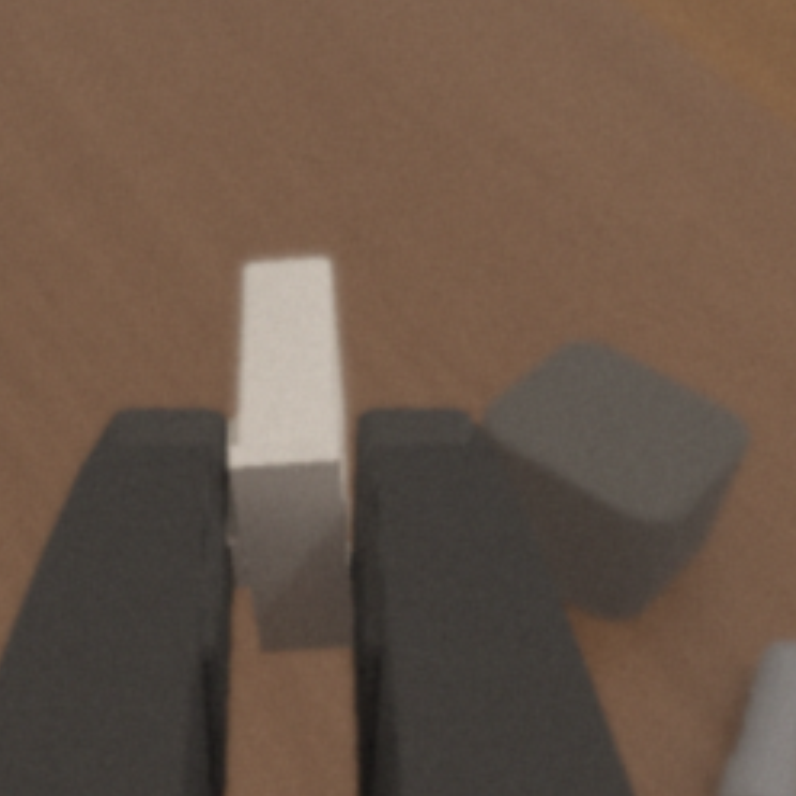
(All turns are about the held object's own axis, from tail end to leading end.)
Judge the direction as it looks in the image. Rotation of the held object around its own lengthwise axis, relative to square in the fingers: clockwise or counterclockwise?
counterclockwise
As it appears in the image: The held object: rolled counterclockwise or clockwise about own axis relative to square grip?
counterclockwise
